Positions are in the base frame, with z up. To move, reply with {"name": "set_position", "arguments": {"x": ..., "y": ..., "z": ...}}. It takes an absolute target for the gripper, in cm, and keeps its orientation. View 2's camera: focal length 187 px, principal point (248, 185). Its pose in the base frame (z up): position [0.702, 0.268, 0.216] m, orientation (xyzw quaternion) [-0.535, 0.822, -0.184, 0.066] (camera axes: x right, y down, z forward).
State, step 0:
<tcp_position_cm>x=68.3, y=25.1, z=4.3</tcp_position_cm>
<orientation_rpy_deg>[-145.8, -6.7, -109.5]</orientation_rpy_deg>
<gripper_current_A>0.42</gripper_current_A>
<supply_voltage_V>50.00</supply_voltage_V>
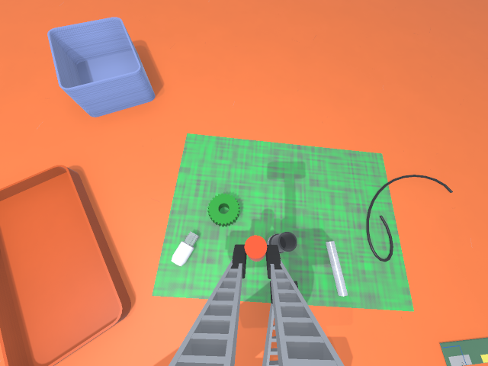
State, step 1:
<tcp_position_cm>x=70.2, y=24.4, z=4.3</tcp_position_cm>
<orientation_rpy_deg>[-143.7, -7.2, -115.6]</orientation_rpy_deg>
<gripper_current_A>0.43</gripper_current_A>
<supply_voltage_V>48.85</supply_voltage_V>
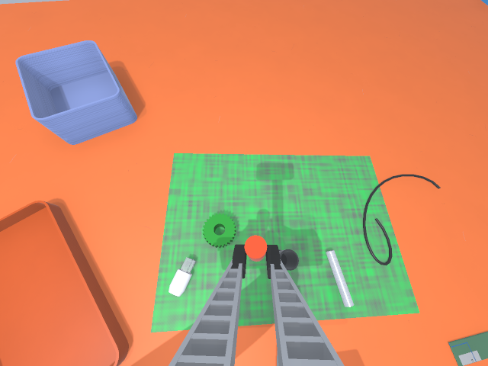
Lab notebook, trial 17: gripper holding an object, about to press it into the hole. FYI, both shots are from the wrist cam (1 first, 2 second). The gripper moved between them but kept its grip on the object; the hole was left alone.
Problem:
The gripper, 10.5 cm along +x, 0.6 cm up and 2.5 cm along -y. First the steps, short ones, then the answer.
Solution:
Now at x=70.2, y=24.4, z=4.3
Move by x=10.5, y=-2.5, z=0.6
x: 70.2 + 10.5 = 80.7
y: 24.4 - 2.5 = 21.9
z: 4.3 + 0.6 = 4.9
So: {"name": "set_position", "arguments": {"x": 80.7, "y": 21.9, "z": 4.9}}
